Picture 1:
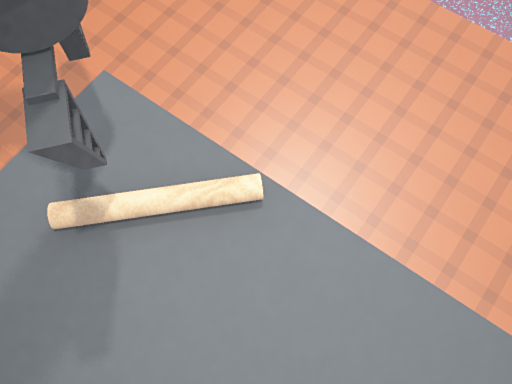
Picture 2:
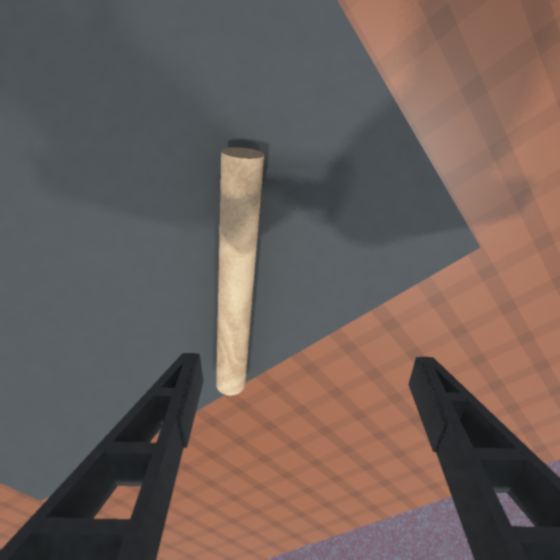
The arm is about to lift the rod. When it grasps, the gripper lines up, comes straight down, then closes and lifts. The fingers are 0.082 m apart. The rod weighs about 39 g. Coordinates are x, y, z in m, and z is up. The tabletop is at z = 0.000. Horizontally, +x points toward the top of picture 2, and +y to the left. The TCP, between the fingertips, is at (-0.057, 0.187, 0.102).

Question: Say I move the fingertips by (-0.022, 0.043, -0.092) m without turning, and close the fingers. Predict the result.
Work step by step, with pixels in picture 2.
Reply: Open fingertips: (166, 285) and (295, 287)
Their height above the table: 0.010 m
Way in: clear.
The fingers overlap it by 0.012 m from their tips.
Width at the pads: 0.022 m
Once gripped, the pads press on it head-on.
Weight: about 39 g
Center of mass: (235, 290), 0.003 m horizontally from the middle of where it's gripped
The pads can hold that.
Answer: It's held firmly, and lifts cleanly.
